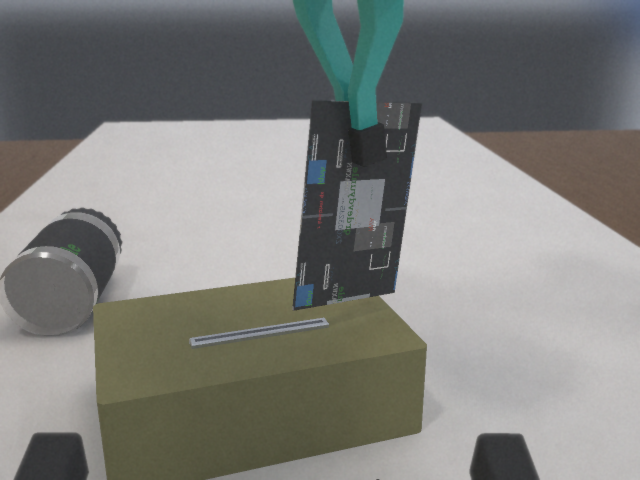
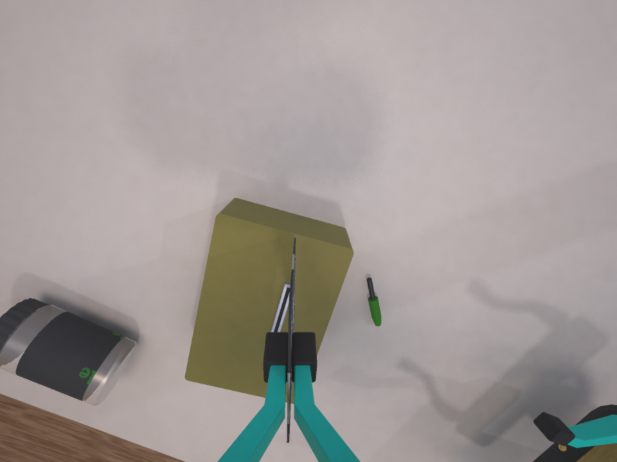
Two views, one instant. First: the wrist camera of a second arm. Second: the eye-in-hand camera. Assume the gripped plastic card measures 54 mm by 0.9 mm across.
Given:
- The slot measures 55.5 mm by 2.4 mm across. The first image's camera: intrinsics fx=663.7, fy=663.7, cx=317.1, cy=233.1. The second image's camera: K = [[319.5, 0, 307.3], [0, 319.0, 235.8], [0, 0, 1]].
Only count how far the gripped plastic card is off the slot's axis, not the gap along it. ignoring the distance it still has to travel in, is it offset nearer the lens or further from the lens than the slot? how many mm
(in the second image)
nearer the lens, 37.4 mm
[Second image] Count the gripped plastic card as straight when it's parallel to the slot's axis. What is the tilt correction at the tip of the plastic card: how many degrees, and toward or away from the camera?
5.8° toward the camera
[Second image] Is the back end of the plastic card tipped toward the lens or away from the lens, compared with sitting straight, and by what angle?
Toward the lens, 5.8°
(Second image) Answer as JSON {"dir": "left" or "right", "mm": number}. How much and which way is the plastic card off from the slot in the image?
{"dir": "right", "mm": 6.5}
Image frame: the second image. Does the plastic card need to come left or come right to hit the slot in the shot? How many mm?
Left, 6.5 mm
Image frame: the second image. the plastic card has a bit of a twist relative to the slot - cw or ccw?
ccw
